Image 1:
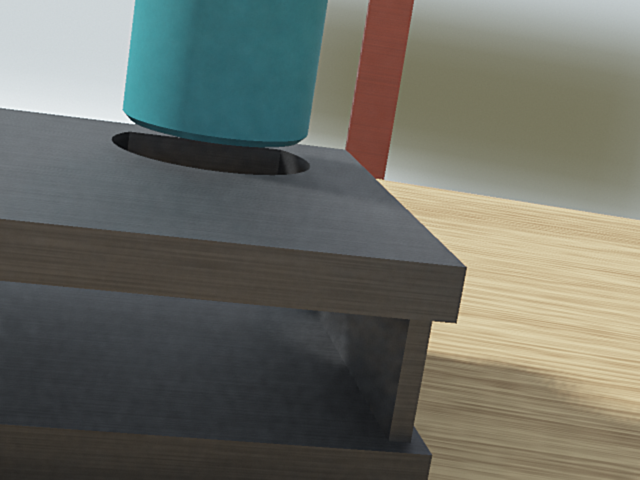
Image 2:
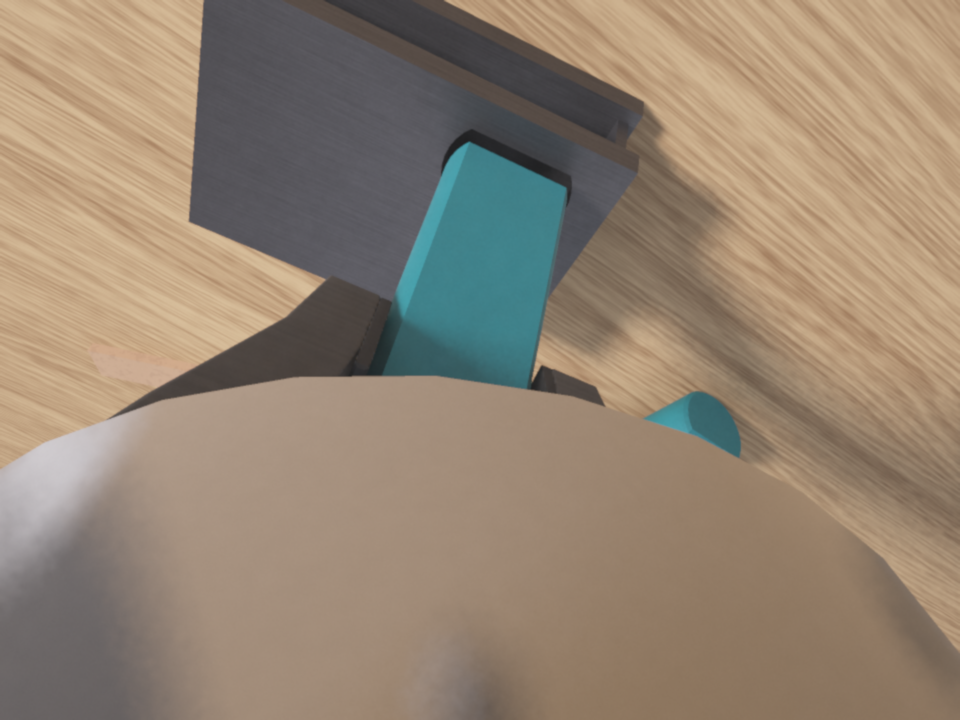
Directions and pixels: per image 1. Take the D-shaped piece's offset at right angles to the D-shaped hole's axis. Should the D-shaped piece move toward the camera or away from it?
toward

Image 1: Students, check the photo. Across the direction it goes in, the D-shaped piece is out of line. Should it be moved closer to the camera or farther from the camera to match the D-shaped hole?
Closer

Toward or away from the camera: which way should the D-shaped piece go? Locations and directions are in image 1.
Toward the camera
